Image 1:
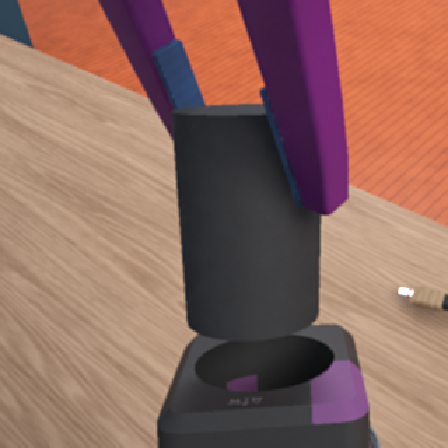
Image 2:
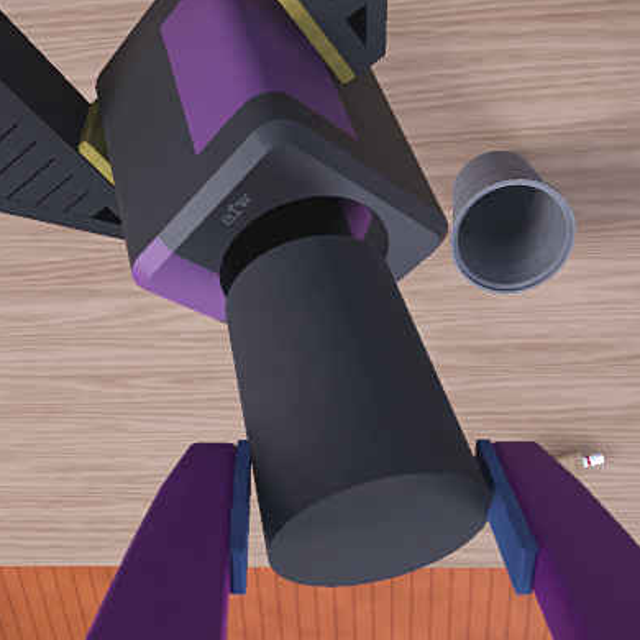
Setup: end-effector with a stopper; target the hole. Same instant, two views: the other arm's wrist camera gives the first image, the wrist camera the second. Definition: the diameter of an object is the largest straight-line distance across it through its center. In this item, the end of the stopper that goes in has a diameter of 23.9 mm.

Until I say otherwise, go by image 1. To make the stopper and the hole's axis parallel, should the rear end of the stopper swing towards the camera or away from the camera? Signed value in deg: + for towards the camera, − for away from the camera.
-1

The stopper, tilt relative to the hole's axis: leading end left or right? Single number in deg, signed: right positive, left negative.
-1

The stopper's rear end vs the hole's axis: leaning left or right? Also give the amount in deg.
right, 1°

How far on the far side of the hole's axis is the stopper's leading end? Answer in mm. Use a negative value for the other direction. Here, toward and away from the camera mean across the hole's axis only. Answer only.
-4.0
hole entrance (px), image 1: x=265, y=359
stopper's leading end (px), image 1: x=253, y=314
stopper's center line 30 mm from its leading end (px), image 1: x=249, y=140
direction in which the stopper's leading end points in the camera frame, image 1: [0.02, 1.00, 0.07]
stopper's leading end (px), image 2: x=308, y=298
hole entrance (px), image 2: x=304, y=263
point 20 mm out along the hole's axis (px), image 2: x=343, y=373
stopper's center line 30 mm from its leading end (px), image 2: x=367, y=492
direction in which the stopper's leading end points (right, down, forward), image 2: [-0.19, -0.80, 0.57]
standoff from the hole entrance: 9.7 mm
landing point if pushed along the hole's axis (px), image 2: x=291, y=247
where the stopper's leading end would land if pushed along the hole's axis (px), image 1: x=256, y=370
